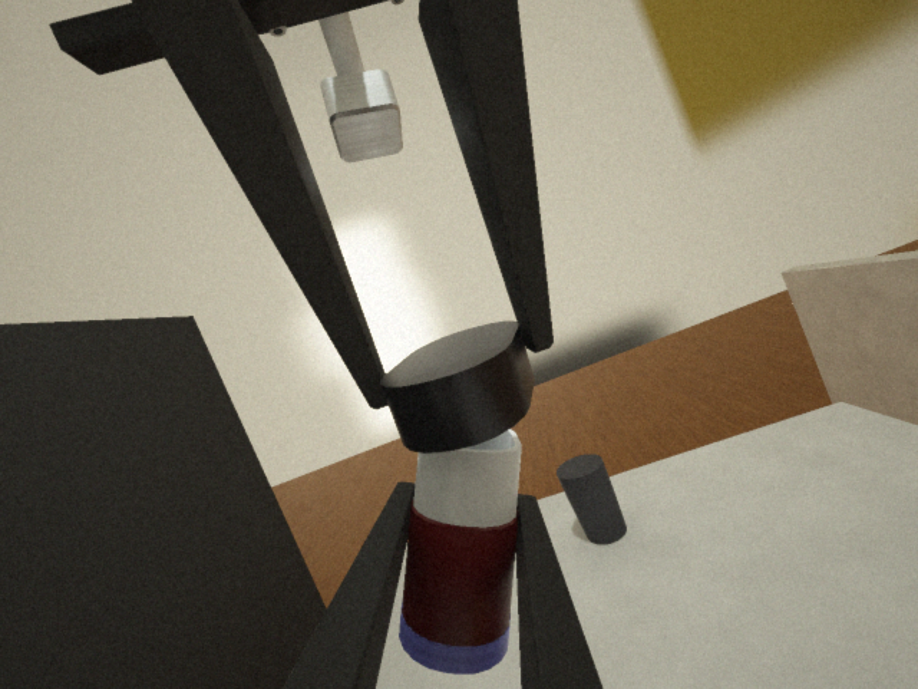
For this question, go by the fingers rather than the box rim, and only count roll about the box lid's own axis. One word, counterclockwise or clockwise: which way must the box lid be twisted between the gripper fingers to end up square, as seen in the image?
counterclockwise
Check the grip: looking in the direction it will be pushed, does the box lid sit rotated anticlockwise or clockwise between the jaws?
It sits rotated clockwise between the jaws.
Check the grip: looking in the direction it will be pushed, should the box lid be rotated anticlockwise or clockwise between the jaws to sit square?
It should be rotated anticlockwise between the jaws.
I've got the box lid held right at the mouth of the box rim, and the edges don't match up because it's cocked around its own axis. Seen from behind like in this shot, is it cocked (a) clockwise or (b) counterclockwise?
a
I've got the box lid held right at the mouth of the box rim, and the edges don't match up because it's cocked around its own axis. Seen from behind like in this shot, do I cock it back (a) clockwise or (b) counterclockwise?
b
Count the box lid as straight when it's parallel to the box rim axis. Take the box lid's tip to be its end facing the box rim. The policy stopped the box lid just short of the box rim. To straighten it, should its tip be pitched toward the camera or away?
Its tip should be pitched toward the camera.
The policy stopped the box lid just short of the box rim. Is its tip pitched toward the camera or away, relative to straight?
Its tip is pitched away from the camera.
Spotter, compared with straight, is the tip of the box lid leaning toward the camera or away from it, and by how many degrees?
Away from the camera, 15°
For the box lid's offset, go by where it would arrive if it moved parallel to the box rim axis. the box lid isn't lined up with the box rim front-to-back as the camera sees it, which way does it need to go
back, away from the camera
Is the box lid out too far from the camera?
No
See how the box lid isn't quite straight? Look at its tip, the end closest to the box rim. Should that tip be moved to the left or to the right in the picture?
Left
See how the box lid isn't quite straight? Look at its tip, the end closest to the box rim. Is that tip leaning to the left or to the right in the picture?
Right
